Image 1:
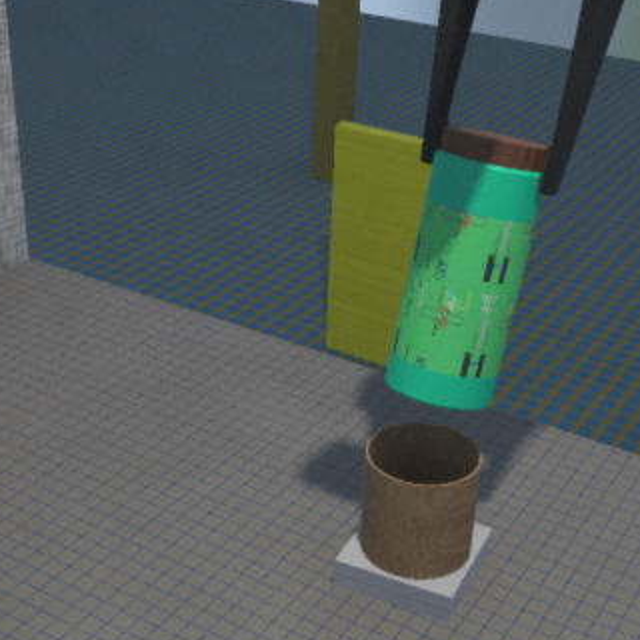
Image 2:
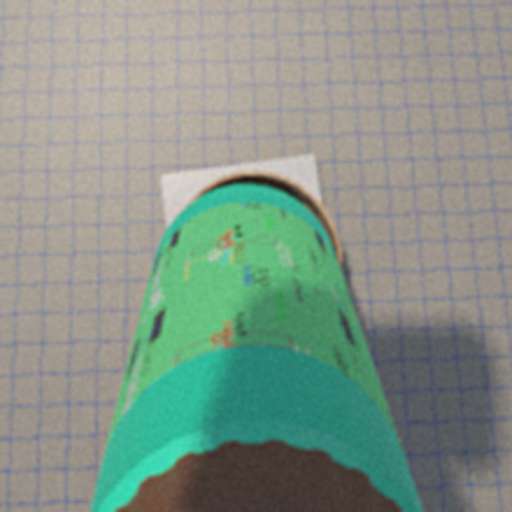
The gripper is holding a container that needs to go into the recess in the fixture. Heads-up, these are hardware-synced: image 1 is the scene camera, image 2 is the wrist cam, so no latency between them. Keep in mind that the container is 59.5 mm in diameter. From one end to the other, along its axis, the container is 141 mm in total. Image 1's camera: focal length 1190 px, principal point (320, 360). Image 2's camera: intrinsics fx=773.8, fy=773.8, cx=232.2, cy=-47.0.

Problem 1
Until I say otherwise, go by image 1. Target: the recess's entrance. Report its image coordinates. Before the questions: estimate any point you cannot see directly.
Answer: (423, 452)

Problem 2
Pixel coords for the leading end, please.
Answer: (437, 392)

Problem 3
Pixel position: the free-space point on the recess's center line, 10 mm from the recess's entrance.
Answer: (425, 438)

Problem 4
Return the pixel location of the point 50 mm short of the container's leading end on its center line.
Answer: (457, 305)

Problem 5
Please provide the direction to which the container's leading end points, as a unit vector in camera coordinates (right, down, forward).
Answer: [-0.20, 0.94, 0.27]

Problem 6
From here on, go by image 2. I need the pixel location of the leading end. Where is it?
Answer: (245, 274)

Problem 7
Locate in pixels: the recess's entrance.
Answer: (254, 261)

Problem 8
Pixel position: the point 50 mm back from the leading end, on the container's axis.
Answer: (248, 355)

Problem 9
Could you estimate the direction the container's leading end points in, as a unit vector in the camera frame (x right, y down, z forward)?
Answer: [0.00, 0.00, 1.00]

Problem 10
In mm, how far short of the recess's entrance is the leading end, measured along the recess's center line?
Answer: 41.5 mm

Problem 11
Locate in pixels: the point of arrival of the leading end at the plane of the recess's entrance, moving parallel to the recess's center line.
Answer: (241, 261)

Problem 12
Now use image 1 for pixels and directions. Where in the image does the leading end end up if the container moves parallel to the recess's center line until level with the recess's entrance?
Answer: (431, 455)

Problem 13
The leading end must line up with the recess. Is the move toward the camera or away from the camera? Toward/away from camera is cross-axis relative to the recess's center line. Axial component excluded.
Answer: away

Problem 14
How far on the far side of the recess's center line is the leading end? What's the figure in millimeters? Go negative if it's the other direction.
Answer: -2.3

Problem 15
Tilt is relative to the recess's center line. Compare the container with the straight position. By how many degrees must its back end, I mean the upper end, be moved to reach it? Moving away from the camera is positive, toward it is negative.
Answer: -14°

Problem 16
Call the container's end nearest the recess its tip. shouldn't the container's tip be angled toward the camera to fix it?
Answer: no

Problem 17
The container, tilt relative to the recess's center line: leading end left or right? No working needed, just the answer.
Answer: left

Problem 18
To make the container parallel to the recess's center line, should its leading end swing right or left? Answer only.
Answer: right

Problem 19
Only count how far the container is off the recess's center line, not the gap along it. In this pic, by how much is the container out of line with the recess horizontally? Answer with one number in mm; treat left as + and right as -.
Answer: -4.3 mm
